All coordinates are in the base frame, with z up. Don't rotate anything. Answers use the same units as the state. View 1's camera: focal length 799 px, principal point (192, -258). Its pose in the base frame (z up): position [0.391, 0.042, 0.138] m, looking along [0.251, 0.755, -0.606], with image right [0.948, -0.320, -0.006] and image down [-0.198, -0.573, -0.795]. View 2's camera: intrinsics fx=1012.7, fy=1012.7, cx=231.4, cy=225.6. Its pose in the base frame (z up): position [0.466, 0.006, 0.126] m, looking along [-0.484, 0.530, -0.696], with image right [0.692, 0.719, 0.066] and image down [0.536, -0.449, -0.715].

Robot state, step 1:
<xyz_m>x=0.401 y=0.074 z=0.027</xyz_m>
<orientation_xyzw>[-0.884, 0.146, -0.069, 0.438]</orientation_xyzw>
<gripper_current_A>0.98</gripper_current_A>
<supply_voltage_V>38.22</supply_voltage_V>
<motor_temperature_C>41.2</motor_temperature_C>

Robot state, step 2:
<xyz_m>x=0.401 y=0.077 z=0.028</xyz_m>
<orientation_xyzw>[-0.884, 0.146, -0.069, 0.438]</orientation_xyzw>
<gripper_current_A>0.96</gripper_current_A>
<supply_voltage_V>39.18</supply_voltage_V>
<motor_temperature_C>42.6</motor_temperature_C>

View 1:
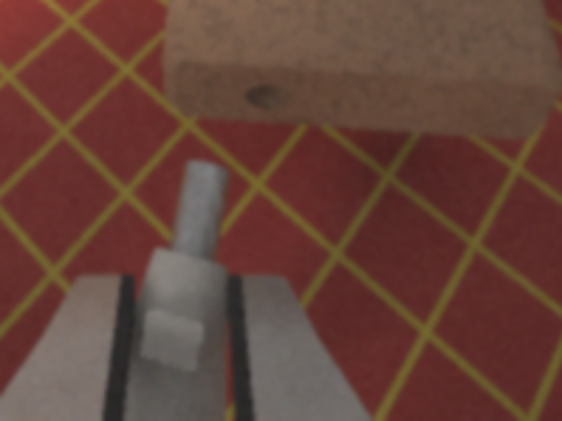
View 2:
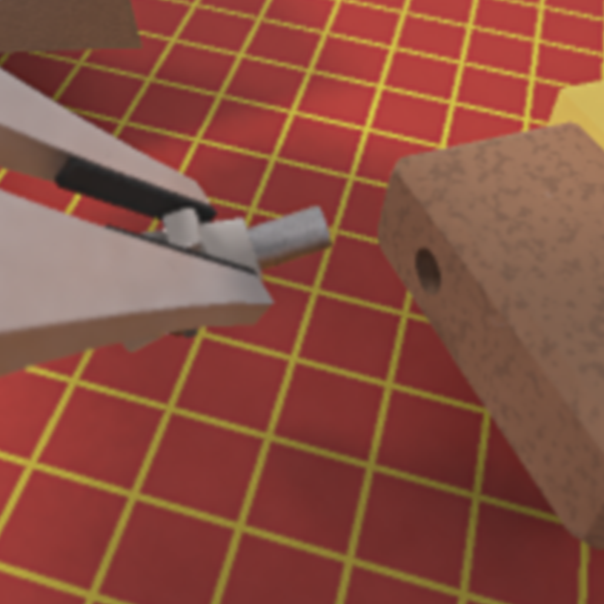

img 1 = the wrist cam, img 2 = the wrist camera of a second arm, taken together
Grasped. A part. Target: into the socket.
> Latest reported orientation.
[-0.884, 0.146, -0.069, 0.438]
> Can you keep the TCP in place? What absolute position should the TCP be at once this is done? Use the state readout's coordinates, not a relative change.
x=0.401 y=0.077 z=0.028
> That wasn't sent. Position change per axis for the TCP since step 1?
x=0.000 y=0.003 z=0.001
